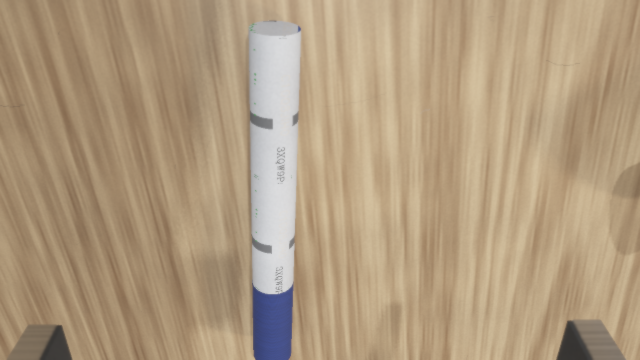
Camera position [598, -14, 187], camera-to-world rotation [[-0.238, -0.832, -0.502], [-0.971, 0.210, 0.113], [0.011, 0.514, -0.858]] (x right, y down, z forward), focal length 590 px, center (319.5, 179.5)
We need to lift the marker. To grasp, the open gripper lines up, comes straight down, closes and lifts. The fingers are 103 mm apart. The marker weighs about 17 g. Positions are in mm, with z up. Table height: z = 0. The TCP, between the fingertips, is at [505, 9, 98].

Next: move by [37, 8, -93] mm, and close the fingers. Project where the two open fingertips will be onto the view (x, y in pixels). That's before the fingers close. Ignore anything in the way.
[98, 56] and [423, 55]

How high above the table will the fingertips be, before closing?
5 mm

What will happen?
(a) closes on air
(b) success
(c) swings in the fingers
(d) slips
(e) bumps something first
b
